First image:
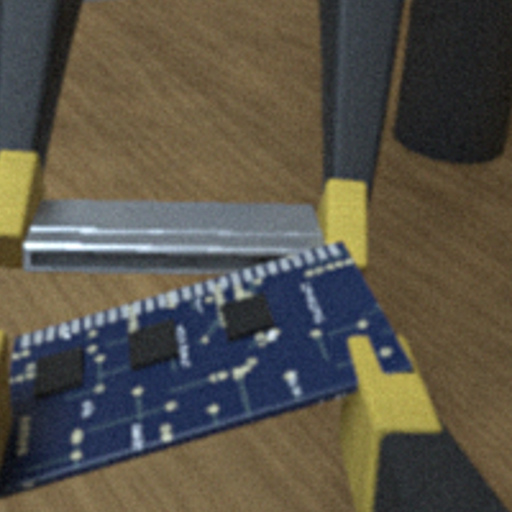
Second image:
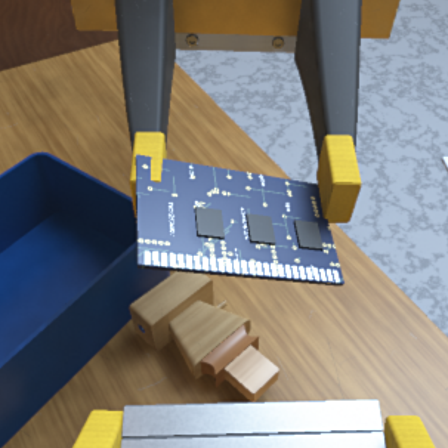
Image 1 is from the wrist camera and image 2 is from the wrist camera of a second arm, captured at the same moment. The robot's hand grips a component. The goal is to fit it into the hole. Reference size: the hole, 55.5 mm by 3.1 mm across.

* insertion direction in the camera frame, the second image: [0.05, 0.85, -0.52]
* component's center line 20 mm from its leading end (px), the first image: [193, 363]
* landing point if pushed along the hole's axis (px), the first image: [179, 219]
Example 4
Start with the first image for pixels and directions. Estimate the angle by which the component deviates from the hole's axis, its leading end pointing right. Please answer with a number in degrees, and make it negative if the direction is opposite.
-5
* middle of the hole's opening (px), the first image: [176, 261]
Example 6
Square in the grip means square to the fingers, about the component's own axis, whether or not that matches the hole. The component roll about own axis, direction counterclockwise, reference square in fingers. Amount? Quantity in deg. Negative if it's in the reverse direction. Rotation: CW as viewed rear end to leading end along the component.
17
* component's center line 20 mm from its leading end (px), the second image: [238, 213]
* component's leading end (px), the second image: [248, 276]
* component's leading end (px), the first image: [180, 292]
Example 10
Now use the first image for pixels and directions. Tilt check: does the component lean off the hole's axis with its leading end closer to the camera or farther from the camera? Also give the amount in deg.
2° closer
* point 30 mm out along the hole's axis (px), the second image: [247, 293]
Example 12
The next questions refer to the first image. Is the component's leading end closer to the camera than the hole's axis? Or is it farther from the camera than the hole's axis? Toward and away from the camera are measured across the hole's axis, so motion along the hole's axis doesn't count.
closer
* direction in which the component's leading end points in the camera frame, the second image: [0.13, 0.83, -0.54]
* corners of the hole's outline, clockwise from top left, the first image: [30, 251], [321, 256], [320, 271], [30, 266]
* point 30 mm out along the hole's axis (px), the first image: [176, 342]
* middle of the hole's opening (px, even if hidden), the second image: [252, 405]
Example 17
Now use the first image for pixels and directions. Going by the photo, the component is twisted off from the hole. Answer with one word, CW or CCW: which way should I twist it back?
CW
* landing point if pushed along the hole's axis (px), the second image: [253, 393]
